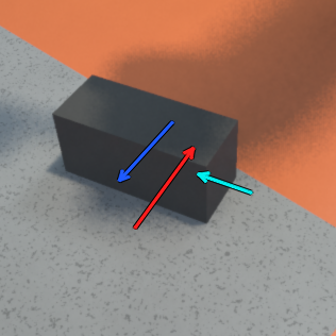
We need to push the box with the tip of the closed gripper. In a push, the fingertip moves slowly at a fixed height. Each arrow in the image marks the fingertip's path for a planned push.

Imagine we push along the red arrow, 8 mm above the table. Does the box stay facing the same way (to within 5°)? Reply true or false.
false

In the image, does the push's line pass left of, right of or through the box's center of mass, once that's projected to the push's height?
Right of it

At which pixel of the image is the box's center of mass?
(147, 146)

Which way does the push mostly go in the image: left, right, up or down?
up

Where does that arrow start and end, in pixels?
From (135, 227) to (192, 148)
